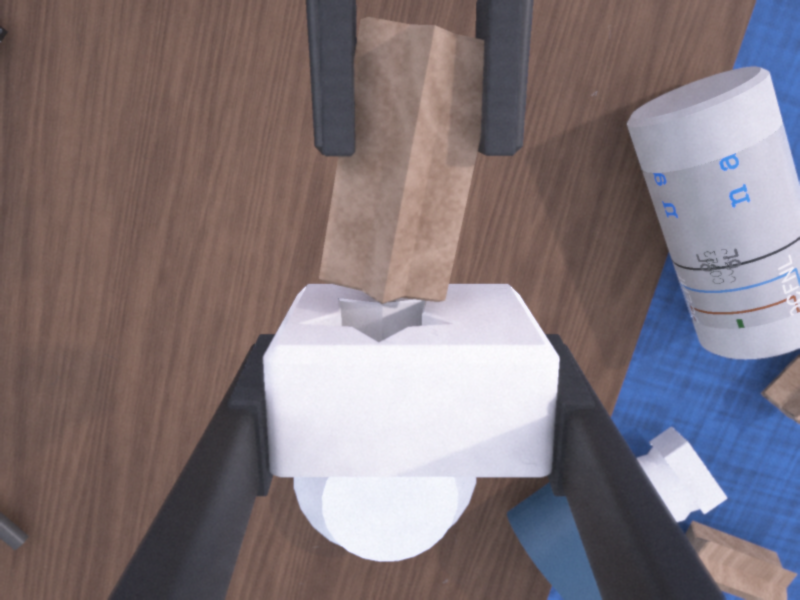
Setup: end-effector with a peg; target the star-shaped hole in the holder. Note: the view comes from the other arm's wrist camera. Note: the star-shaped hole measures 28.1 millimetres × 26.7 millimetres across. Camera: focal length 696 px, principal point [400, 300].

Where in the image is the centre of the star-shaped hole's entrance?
[381, 315]

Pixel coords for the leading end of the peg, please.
[381, 287]

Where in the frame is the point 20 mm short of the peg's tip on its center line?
[400, 185]

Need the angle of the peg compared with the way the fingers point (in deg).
11

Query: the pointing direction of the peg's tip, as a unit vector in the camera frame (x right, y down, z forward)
[-0.19, 0.94, 0.27]

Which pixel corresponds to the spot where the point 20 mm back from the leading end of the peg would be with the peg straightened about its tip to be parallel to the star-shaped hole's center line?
[381, 183]

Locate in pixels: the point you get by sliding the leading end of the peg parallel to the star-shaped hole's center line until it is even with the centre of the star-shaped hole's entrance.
[382, 305]

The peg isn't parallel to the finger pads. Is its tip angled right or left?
left

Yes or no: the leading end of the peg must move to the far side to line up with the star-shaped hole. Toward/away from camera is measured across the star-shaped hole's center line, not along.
no

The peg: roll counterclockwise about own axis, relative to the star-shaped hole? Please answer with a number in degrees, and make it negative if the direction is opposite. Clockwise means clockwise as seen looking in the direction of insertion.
1

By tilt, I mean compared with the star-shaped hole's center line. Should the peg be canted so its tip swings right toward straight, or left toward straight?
Right

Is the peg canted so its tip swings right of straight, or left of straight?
Left

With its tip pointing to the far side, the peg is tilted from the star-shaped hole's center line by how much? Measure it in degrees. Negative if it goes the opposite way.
1
